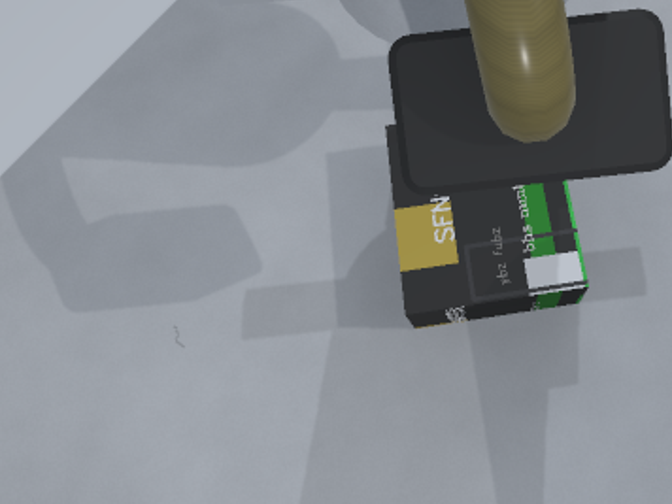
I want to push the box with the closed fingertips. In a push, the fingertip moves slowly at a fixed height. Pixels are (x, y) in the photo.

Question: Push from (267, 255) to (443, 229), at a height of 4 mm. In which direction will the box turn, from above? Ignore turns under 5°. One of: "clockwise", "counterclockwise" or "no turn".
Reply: no turn
